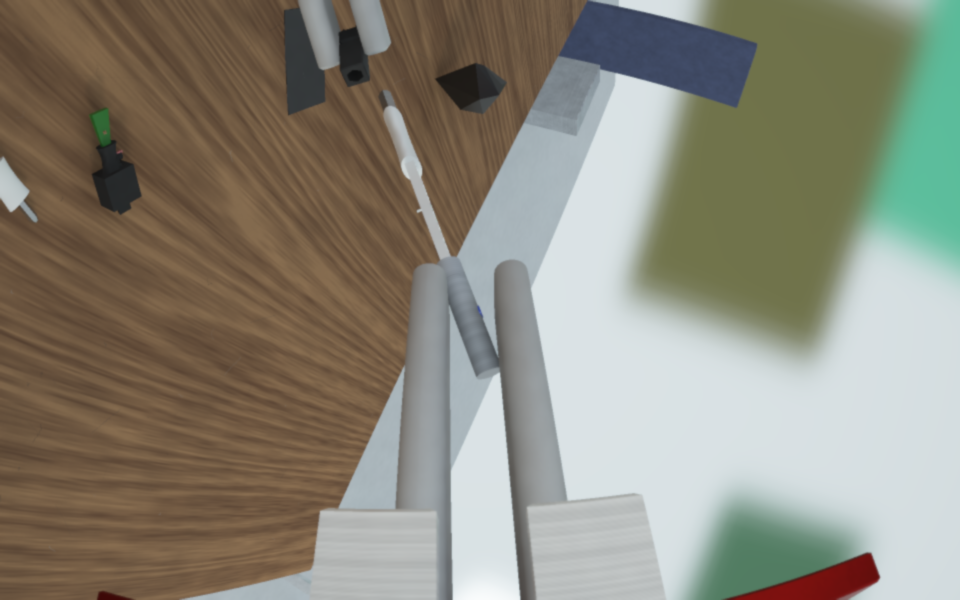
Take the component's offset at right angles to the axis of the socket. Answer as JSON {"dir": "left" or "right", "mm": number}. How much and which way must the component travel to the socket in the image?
{"dir": "left", "mm": 8.9}
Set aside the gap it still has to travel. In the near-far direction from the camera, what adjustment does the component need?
Move it nearer the camera.
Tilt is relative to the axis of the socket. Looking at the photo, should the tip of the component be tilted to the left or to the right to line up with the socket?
To the right.
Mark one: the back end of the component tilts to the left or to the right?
right
